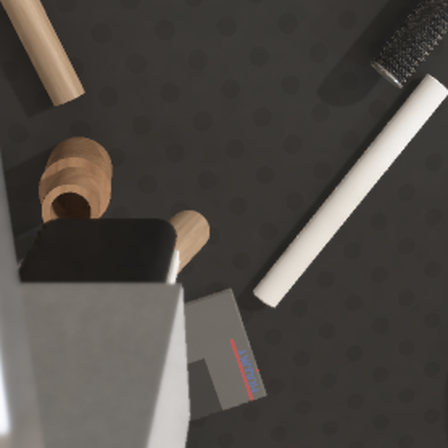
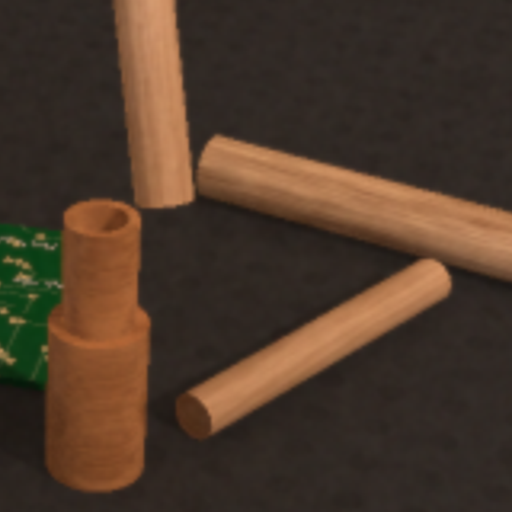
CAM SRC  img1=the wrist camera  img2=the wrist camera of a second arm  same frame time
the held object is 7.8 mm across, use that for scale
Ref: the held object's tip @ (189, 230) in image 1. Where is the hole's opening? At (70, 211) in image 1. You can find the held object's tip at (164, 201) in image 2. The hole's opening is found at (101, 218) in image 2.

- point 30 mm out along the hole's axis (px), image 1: (61, 255)
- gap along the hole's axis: 14.4 mm
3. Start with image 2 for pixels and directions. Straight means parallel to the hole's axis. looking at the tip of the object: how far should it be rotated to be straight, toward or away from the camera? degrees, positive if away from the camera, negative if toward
+18°
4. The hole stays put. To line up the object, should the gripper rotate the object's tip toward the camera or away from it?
Rotate the tip 18° away from the camera.
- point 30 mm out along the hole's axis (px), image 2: (107, 28)
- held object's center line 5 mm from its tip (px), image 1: (182, 237)
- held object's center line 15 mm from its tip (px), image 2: (153, 89)
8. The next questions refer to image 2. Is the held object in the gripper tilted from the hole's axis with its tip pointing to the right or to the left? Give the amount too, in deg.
8 deg right
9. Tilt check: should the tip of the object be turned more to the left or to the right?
left
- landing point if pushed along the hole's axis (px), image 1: (184, 211)
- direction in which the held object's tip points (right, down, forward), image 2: [0.12, 0.98, 0.17]
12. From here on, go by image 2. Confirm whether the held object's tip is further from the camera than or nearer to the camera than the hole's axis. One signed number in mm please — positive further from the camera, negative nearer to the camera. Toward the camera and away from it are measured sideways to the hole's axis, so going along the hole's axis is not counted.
-20.9
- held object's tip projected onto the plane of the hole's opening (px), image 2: (160, 295)
